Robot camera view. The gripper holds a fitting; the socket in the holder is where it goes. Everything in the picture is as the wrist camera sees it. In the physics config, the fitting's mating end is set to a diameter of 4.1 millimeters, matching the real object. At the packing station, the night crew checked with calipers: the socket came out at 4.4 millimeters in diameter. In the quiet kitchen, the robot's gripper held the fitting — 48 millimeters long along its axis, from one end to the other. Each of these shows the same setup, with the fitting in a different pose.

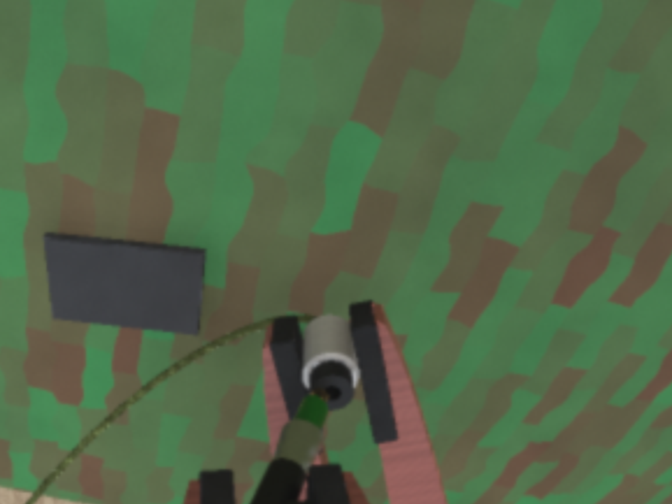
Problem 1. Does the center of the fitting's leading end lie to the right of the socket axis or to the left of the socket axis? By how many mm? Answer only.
3 mm left
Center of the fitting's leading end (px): [320, 394]
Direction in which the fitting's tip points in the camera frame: [0.37, -0.49, 0.79]
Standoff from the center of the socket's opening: 1 mm

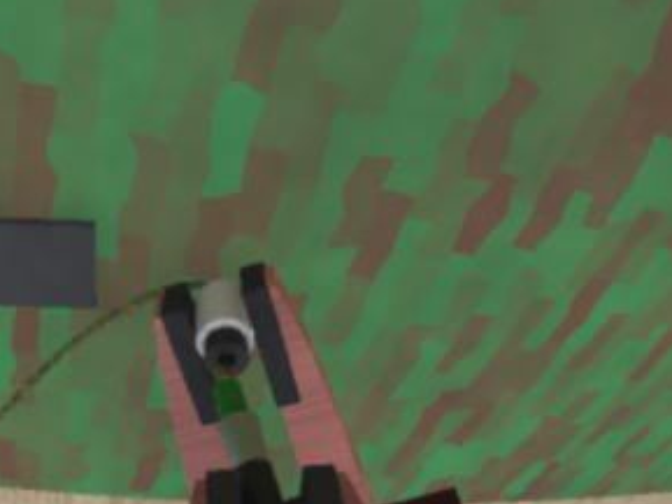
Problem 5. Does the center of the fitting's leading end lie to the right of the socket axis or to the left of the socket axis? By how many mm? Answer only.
1 mm left
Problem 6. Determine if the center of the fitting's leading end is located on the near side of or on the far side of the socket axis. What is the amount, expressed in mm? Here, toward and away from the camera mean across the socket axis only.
0 mm
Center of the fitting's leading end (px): [222, 370]
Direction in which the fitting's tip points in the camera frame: [-0.22, -0.68, 0.70]
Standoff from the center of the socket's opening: 3 mm

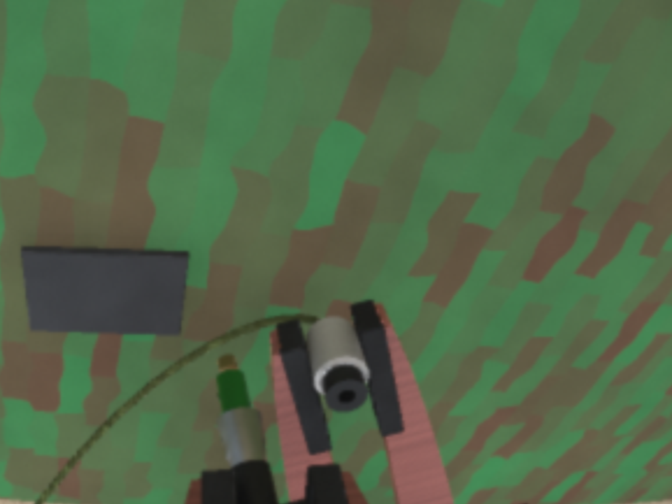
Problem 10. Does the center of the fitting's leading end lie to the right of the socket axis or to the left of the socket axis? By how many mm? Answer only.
25 mm left
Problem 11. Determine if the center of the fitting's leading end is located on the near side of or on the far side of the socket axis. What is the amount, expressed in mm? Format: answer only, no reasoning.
20 mm to the near side
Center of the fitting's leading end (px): [226, 359]
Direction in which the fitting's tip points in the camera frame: [-0.16, -0.77, 0.61]
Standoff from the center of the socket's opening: 2 mm

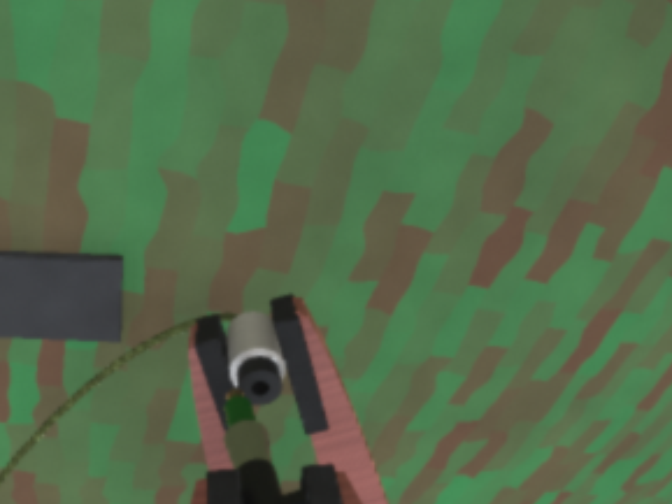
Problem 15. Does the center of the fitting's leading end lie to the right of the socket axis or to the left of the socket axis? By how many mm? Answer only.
6 mm left
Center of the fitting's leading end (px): [235, 395]
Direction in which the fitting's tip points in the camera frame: [-0.12, -0.49, 0.86]
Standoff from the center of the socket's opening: 2 mm

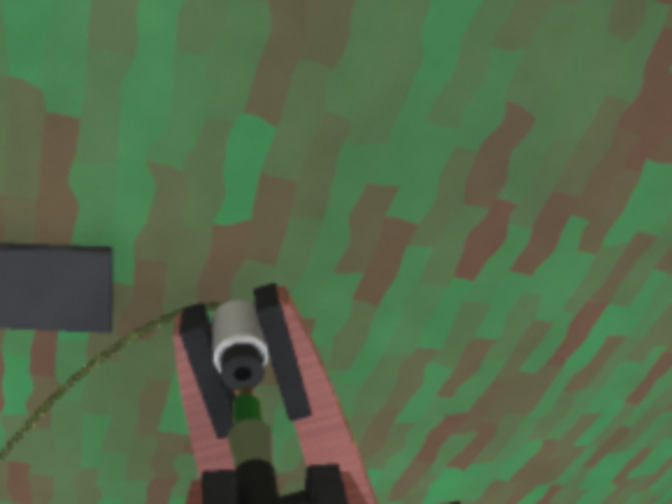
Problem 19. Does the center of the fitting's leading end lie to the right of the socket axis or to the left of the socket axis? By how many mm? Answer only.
0 mm
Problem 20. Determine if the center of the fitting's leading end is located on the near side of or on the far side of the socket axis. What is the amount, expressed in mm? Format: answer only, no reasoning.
0 mm
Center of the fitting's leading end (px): [245, 392]
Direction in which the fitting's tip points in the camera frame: [-0.03, -0.51, 0.86]
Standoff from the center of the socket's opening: 7 mm

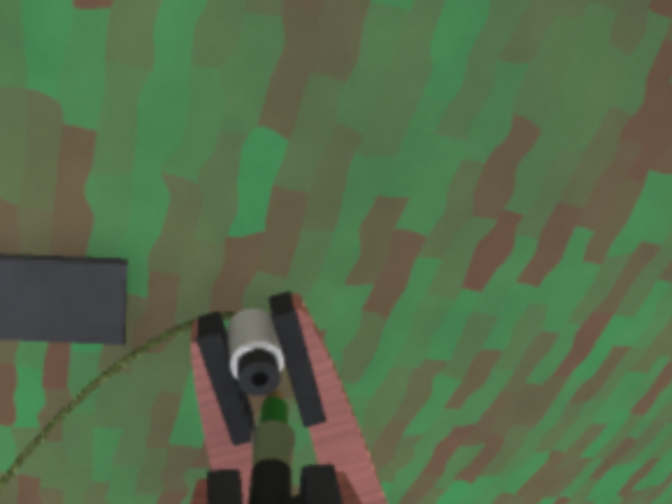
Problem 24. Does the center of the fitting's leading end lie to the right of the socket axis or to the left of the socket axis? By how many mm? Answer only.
3 mm right
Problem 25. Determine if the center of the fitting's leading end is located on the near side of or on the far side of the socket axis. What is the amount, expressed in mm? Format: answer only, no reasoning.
1 mm to the near side
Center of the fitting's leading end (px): [275, 396]
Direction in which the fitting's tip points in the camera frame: [0.10, -0.47, 0.88]
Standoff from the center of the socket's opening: 9 mm

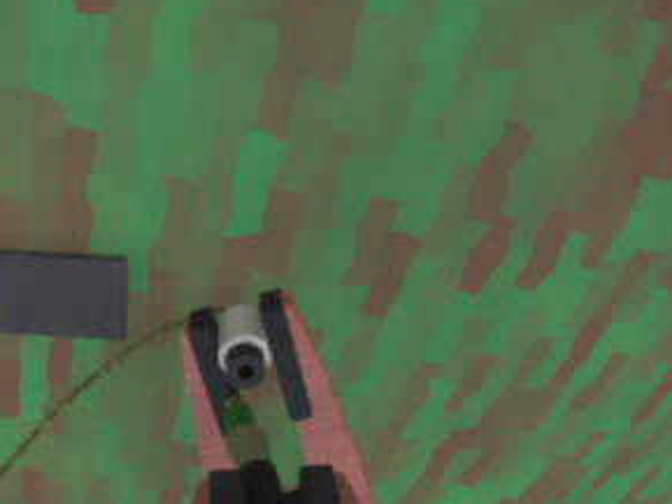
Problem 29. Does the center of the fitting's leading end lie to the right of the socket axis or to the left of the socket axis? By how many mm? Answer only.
3 mm left
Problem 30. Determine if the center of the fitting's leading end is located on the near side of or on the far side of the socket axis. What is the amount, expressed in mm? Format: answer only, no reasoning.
2 mm to the near side
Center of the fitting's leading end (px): [235, 402]
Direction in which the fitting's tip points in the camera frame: [-0.13, -0.43, 0.89]
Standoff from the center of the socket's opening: 15 mm

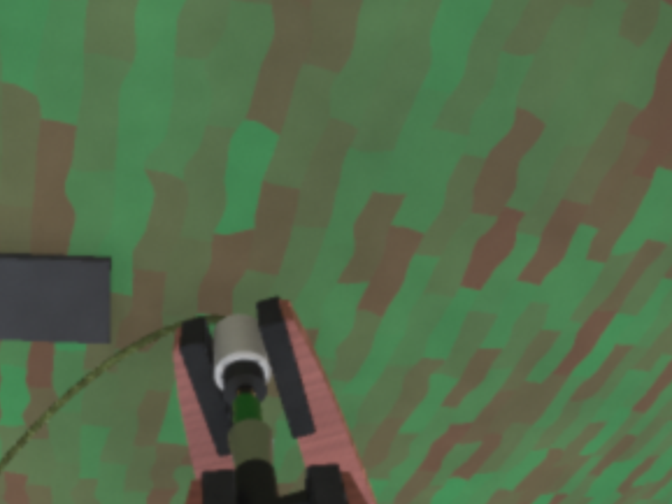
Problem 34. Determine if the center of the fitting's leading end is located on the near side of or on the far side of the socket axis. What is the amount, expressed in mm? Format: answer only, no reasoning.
0 mm
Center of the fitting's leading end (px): [245, 392]
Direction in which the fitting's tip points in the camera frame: [-0.03, -0.51, 0.86]
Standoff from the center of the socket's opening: 0 mm
